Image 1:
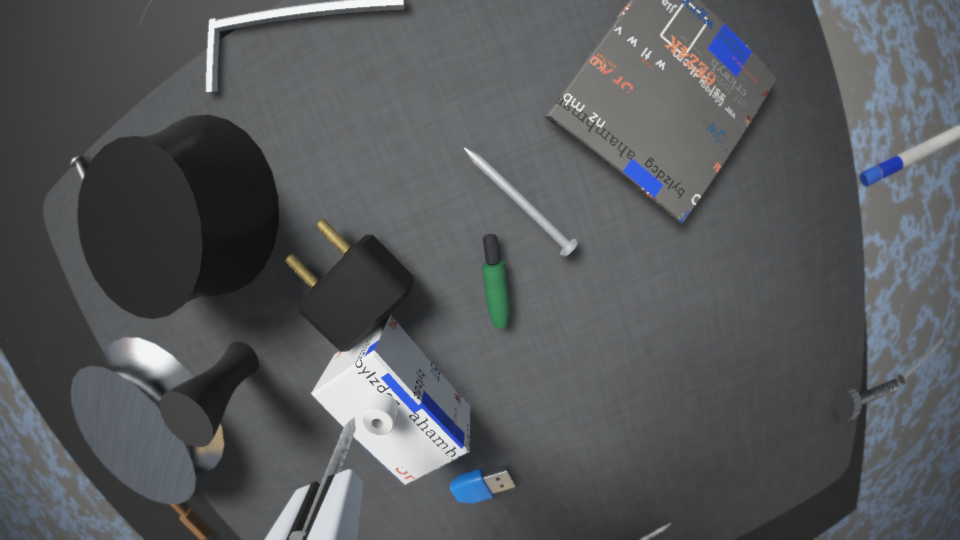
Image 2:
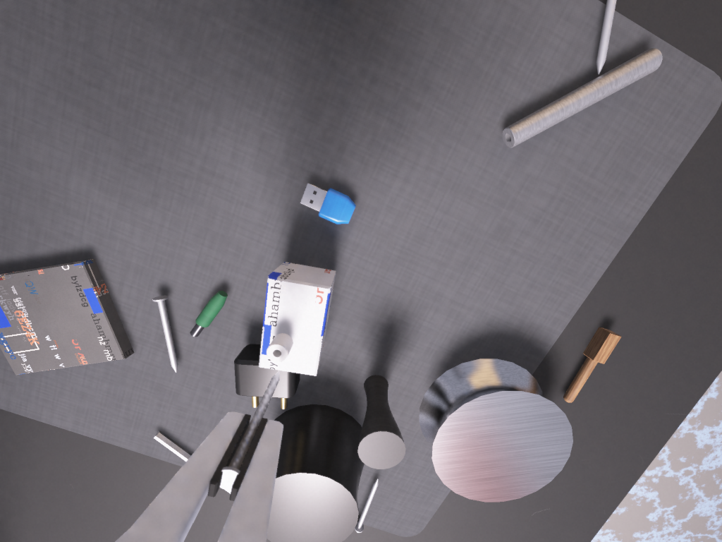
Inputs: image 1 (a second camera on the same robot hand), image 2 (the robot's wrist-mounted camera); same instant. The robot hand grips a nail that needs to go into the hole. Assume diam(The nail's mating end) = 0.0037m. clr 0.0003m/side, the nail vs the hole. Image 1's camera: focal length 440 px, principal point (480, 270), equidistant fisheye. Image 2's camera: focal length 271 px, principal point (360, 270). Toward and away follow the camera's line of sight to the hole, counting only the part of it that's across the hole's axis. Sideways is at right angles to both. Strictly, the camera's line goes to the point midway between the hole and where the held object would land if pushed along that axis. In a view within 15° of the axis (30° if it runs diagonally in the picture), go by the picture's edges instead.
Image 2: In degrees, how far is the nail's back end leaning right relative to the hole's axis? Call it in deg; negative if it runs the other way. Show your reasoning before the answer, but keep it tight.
Tip at (279, 371)
50 mm back along its center line: (233, 469)
If it were straight, that would be at (233, 469)
The difference has a component of 0.0 px right
At about 3.19 px/mm, that's 0.0 / 3.19 = 0.0 mm
Its back end leans asin(0.0 / 50) = 0° that way
So: 0
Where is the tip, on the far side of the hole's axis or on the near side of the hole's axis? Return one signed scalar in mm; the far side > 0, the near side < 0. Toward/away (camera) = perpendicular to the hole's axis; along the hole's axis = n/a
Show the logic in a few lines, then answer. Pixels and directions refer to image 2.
Image 2: tip at (279, 371), hole at (277, 353)
Image 1: tip at (354, 417), hole at (377, 423)
Let g be the gap along the axis, d the offset away from image 2's camera, and s the offset to the right in image 2
s ≈ 4.8 mm
In image 2 it looks 7.1 mm out along the axis: 0.58 g + 0.81 d - 0.02 s = 7.1
In image 1 it looks 0.7 mm out along the axis: 0.63 g - 0.6 d + 0.49 s = 0.7
Solving: g = 3.5 mm, d = 6.4 mm
So: 6.4
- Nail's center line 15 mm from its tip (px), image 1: (342, 446)
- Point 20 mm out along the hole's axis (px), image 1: (365, 462)
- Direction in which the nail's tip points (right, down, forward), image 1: [-0.01, -0.29, 0.96]
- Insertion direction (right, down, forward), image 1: [-0.01, -0.29, 0.96]
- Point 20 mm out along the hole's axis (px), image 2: (263, 379)
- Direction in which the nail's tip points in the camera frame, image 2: [0.00, -0.26, 0.97]
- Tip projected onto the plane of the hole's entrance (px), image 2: (281, 367)
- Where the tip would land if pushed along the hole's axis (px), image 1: (356, 411)
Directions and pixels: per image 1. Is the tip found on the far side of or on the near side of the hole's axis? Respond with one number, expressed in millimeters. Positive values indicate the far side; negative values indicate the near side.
-1.6
